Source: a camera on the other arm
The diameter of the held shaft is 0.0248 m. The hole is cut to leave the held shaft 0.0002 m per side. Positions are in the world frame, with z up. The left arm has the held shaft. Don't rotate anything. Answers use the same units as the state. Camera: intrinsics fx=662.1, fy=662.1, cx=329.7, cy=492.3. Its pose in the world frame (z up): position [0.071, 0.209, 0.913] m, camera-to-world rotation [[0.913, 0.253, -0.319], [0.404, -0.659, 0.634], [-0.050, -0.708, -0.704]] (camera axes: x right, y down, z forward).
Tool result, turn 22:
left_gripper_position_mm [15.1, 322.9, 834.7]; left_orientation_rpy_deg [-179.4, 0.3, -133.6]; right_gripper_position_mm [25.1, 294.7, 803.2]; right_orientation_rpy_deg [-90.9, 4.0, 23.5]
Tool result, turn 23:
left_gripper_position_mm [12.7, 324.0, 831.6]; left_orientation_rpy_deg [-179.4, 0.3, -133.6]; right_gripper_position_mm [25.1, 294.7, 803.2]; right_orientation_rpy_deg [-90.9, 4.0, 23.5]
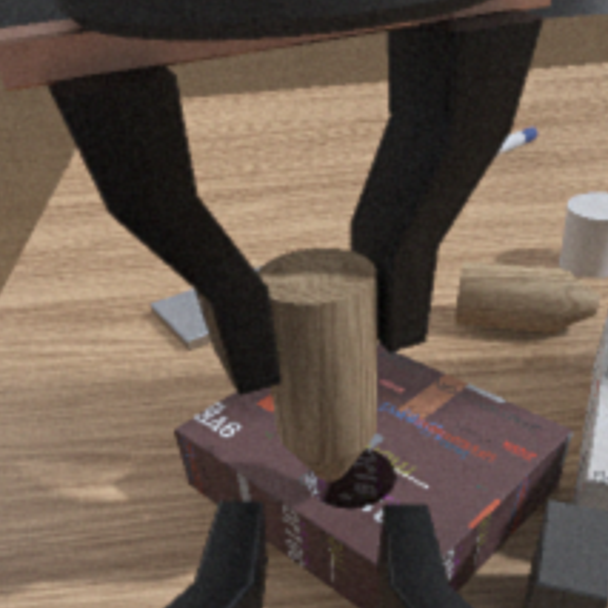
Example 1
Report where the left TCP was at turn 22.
[15.1, 322.9, 834.7]

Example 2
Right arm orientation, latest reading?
[-90.9, 4.0, 23.5]

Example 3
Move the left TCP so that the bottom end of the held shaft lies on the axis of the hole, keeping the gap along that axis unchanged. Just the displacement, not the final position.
[2.4, 7.8, 0.0]
